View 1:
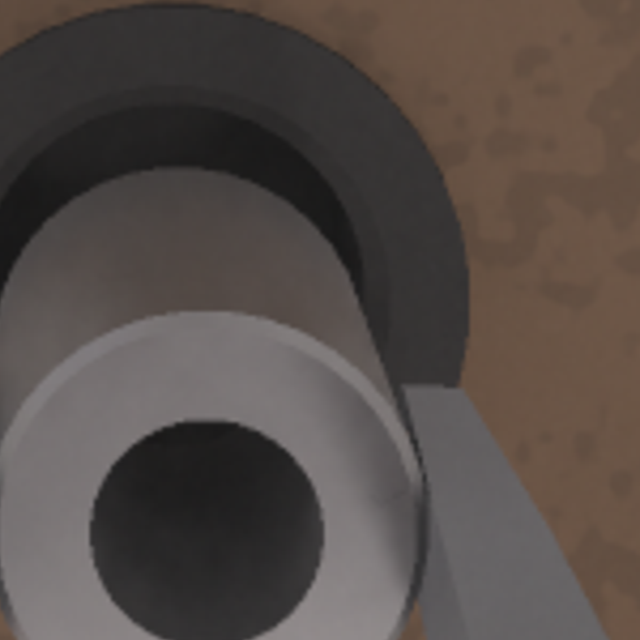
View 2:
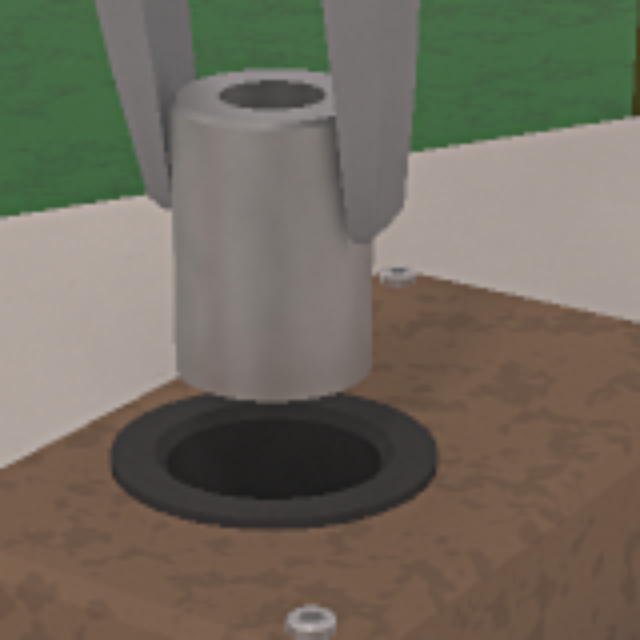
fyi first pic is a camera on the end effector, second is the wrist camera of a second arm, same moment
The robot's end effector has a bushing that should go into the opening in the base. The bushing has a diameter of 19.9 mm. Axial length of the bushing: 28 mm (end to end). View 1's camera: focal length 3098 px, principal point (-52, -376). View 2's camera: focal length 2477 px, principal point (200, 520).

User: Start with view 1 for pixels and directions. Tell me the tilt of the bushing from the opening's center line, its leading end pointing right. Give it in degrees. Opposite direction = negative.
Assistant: 0
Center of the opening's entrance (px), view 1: (171, 302)
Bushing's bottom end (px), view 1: (178, 350)
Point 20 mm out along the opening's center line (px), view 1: (188, 412)
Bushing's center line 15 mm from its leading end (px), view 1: (192, 440)
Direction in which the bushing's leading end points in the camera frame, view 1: [0.03, -0.06, 1.00]
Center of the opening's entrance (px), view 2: (273, 449)
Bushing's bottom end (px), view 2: (273, 363)
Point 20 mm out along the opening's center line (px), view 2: (273, 265)
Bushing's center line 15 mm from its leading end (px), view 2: (272, 223)
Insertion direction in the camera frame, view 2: [0.02, 0.90, 0.43]
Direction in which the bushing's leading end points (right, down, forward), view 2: [0.02, 0.90, 0.43]
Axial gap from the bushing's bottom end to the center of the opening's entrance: 9.5 mm
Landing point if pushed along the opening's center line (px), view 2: (273, 449)
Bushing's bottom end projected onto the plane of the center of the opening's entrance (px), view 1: (171, 302)
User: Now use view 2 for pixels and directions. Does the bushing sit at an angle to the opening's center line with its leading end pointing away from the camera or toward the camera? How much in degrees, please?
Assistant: 0°
